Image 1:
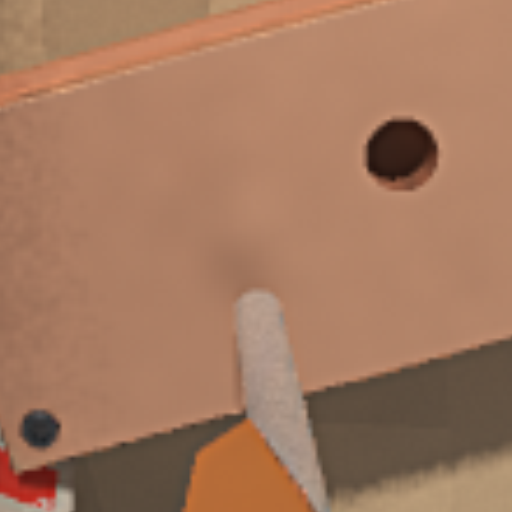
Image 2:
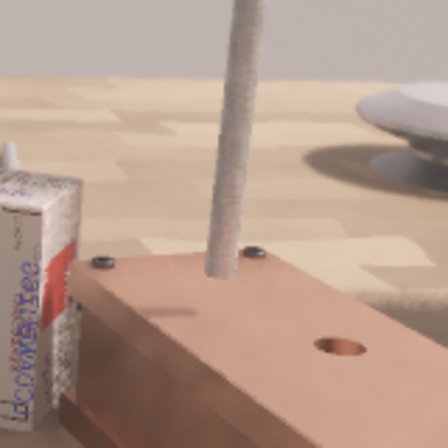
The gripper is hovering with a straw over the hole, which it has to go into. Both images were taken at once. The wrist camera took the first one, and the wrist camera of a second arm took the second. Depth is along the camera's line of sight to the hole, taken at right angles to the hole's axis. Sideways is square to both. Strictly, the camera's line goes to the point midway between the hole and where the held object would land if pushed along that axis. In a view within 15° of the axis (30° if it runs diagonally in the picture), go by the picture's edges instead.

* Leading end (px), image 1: (257, 313)
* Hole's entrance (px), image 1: (401, 155)
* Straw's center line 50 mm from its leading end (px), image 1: (284, 454)
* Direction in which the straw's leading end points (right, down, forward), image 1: [0.00, -0.27, 0.96]
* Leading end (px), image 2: (219, 274)
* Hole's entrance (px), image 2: (339, 346)
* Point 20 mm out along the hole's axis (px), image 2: (352, 241)
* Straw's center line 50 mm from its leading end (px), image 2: (249, 12)
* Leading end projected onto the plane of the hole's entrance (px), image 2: (215, 311)
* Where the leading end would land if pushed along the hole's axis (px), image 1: (253, 297)
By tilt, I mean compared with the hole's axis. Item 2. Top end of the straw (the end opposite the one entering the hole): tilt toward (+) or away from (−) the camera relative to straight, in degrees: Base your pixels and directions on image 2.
-2°
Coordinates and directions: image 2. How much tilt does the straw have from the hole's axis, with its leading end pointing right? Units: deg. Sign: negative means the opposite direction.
-1
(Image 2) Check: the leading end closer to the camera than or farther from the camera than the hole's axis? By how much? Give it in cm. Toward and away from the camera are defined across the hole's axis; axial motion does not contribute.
Farther, 1.22 cm
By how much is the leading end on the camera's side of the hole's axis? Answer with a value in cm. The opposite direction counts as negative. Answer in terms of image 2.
-1.22
